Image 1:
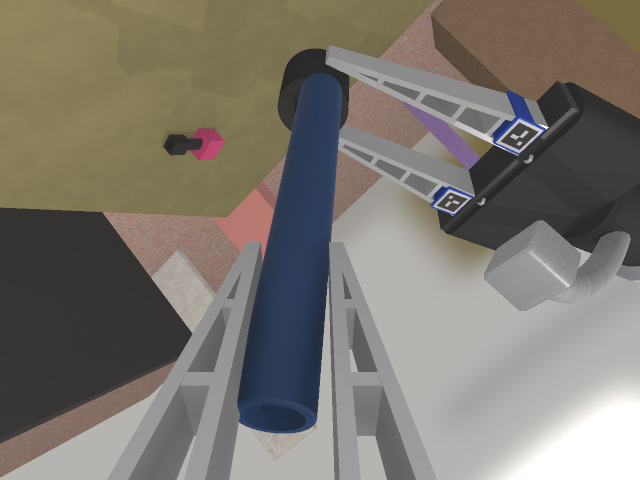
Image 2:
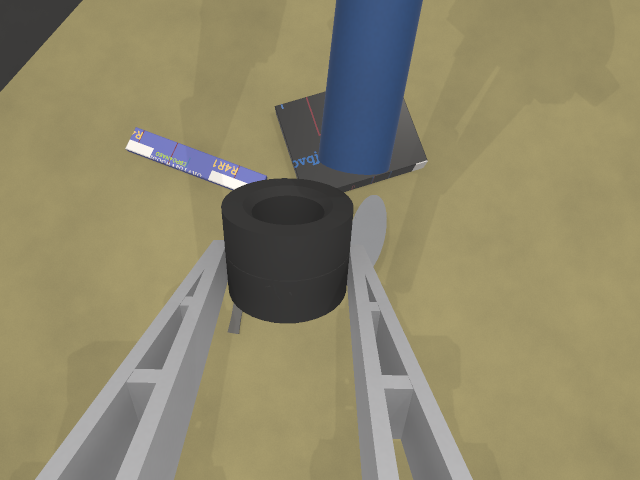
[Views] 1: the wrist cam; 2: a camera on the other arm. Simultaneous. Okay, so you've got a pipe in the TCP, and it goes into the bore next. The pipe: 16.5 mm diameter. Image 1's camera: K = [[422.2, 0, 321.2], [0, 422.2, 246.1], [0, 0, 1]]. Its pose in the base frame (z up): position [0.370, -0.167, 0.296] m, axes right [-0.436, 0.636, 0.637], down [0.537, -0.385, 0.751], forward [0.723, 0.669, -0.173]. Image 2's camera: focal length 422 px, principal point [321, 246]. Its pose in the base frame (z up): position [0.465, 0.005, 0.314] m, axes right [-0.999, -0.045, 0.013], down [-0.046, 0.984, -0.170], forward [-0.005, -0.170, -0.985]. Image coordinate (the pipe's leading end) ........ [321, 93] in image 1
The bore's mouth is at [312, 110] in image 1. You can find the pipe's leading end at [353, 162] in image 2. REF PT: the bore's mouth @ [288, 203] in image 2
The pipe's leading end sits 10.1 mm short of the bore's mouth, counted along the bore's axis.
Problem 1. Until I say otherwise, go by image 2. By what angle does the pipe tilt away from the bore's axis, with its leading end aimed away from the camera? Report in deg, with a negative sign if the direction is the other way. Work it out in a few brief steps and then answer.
If it were straight, the pipe would be seen about 70° from end-on
It's seen about 73° from end-on
Its rear end leans 73 - 70 = 3° further from the camera, so its leading end points nearer to the camera
Final answer: -3

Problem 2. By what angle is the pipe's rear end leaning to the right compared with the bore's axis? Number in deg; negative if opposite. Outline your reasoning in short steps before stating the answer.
Leading end at [353, 162]
30 mm back along its center line: [376, 14]
If it were straight, that would be at [366, 13]
The difference has a component of 11.2 px to the right
At about 5.13 px/mm, that's 11.2 / 5.13 = 2.2 mm
Its rear end leans asin(2.2 / 30) = 4° that way, so its leading end points to the left
Final answer: +4

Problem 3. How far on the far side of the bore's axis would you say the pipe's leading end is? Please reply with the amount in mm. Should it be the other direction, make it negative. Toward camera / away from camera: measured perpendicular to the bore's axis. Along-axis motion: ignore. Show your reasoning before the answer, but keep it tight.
Image 2: leading end at [353, 162], bore at [288, 203]
Image 1: leading end at [321, 93], bore at [312, 110]
Let g be the gap along the axis, d the offset away from image 2's camera, and s the offset to the right in image 2
s ≈ 14.9 mm
In image 2 it looks 9.6 mm out along the axis: 0.9 g + 0.43 d - 0.04 s = 9.6
In image 1 it looks 2.5 mm across the axis (right is positive): -0.95 d + 0.32 s = 2.5
Solving: g = 10.2 mm, d = 2.4 mm
Final answer: +2.4

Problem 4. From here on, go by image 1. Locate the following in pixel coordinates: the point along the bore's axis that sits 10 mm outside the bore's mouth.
[311, 123]

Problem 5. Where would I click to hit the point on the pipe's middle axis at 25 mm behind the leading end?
[316, 127]

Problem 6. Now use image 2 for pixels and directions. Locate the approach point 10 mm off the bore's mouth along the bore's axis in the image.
[288, 163]

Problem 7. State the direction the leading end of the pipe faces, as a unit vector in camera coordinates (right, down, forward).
[-0.12, 0.87, 0.48]

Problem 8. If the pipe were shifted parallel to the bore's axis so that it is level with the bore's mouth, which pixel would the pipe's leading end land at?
[350, 202]

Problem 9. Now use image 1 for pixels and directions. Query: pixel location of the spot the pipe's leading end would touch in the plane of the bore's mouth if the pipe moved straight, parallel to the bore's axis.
[322, 79]

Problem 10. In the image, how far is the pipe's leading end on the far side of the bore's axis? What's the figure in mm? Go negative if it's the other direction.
-14.8

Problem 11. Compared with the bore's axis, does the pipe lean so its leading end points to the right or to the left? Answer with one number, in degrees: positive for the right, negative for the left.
+1
